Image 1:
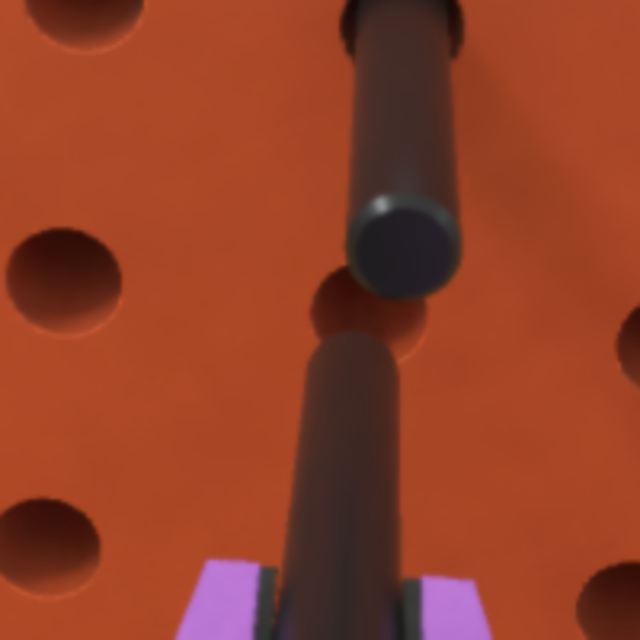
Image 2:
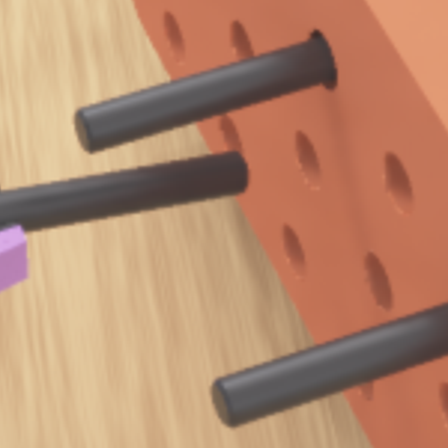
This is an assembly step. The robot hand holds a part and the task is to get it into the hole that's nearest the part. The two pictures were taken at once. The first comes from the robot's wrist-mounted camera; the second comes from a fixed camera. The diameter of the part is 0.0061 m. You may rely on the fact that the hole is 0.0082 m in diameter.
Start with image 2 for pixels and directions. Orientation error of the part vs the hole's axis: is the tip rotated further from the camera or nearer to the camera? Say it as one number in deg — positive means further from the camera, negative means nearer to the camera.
8

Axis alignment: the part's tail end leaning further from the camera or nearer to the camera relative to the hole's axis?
Nearer

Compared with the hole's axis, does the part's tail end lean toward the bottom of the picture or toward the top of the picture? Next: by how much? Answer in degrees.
Up, 6°

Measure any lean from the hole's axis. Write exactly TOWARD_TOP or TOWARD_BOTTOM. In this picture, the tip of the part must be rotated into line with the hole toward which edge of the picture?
TOWARD_TOP

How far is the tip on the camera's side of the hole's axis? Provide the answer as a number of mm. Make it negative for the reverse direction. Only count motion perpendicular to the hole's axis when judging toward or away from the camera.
0.0
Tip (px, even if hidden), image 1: [352, 374]
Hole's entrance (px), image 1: [369, 315]
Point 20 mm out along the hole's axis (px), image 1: [364, 472]
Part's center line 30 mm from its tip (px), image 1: [341, 570]
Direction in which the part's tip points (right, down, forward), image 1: [0.04, -0.10, 0.99]
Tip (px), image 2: [240, 171]
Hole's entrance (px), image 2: [307, 160]
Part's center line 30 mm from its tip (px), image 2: [36, 207]
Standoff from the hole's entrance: 9.5 mm
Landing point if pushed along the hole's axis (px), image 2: [304, 152]
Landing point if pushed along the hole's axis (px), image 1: [355, 305]

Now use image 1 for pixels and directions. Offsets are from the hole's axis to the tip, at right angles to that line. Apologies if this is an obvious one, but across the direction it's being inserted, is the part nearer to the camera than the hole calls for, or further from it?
nearer

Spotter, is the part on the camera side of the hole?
Yes
